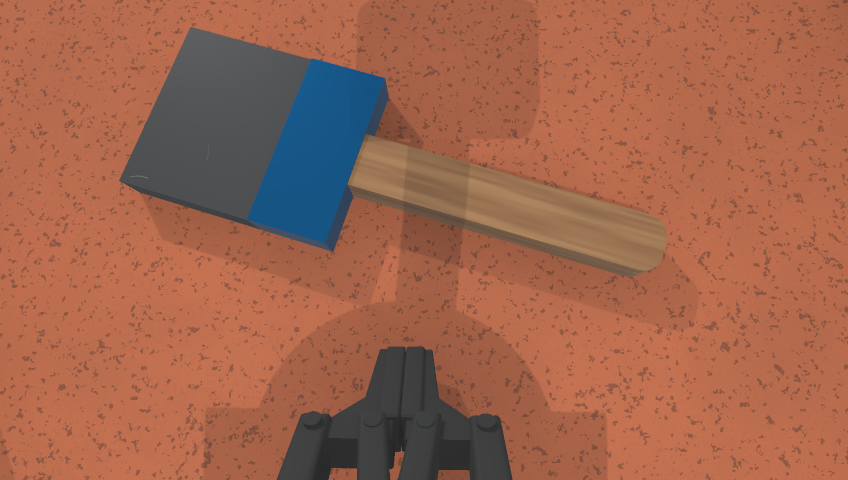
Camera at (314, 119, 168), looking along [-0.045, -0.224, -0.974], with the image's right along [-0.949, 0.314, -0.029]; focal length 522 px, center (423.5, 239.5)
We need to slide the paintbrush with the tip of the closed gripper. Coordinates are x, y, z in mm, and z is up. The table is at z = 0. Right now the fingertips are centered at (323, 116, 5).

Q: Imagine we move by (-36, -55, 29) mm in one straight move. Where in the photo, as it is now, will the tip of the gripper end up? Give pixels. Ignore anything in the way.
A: (462, 129)

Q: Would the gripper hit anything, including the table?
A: No
